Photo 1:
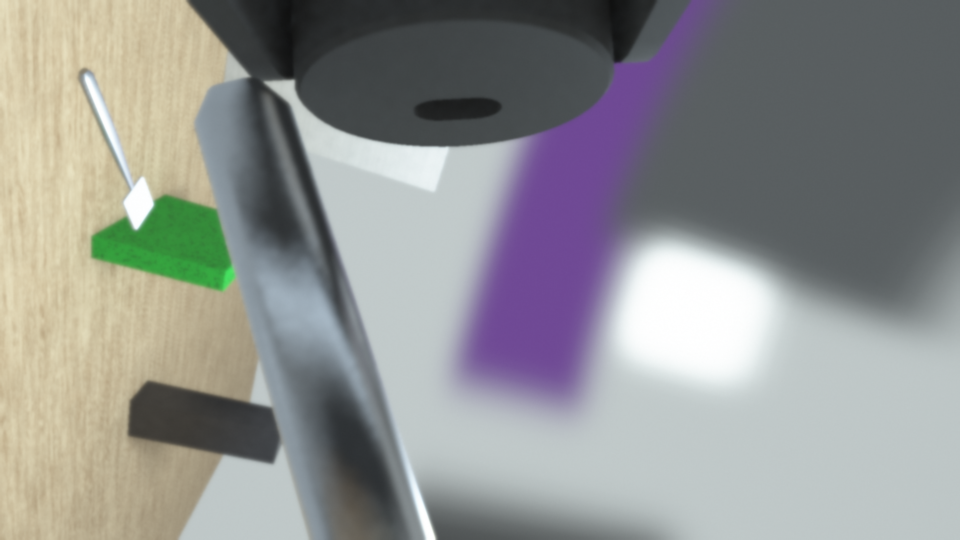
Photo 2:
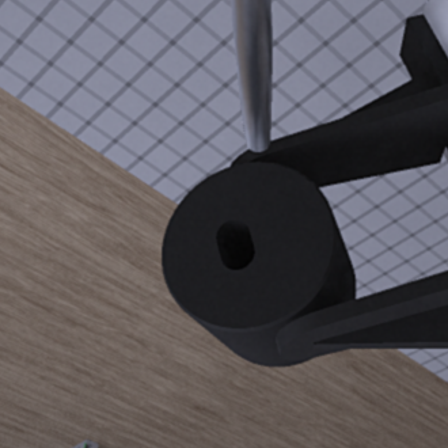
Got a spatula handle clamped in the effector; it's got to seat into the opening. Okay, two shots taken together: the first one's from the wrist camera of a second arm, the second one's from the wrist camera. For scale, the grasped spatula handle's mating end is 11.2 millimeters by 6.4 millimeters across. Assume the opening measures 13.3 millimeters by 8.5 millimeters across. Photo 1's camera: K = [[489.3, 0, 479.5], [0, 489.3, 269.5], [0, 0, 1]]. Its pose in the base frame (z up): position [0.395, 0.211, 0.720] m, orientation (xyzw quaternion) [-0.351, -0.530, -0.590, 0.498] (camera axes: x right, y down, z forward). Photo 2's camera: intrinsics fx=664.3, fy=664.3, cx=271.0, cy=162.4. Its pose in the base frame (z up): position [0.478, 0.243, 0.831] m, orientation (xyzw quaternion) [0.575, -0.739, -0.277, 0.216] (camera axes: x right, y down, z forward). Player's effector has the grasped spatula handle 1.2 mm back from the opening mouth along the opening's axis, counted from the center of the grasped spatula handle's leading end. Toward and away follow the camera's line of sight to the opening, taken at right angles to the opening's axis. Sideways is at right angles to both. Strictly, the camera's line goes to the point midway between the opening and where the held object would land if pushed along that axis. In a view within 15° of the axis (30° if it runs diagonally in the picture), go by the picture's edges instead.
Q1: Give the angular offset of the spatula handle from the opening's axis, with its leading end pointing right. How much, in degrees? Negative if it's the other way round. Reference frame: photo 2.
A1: -5
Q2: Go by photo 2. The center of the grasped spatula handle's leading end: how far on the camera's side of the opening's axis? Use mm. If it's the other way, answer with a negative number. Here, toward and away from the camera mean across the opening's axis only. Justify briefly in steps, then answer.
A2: Photo 2: leading end at (256, 135), opening at (235, 244)
Photo 1: leading end at (236, 90), opening at (457, 109)
Let g be the gap along the axis, d the offset away from photo 2's camera, and s the offset to the right in photo 2
s ≈ 18.4 mm
In photo 2 it looks 18.8 mm out along the axis: 0.46 g + 0.88 d - 0.11 s = 18.8
In photo 1 it looks -3.6 mm out along the axis: 0.93 g + 0.08 d - 0.35 s = -3.6
Solving: g = 1.1 mm, d = 23.1 mm
=> -23.1
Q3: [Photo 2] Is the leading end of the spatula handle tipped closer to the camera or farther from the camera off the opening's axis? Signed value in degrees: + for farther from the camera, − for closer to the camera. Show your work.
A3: Leading end at (256, 135)
50 mm back along its center line: (253, 52)
If it were straight, that would be at (191, 4)
The difference has a component of 62.3 px closer to the camera
At about 3.9 px/mm, that's 62.3 / 3.9 = 16.0 mm
Its rear end leans asin(16.0 / 50) = 19° that way, so its leading end points farther from the camera
=> 19
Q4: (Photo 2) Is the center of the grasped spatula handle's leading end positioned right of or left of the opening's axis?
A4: Right
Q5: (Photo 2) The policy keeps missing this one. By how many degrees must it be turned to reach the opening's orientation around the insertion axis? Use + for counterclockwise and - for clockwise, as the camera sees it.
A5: 8°
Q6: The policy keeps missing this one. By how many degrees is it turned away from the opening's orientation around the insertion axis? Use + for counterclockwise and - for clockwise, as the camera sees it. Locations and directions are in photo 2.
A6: -8°
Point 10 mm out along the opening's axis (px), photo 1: (461, 176)
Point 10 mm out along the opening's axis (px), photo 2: (222, 228)
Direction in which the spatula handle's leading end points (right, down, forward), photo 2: [-0.01, 0.27, 0.96]
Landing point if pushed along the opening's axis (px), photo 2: (257, 138)
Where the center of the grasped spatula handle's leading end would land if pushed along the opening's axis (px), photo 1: (235, 81)
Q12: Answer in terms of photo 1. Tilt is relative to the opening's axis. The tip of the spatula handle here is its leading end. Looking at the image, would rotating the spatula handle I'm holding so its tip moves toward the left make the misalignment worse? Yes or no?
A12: Yes
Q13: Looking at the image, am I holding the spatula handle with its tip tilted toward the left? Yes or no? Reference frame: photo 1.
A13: Yes
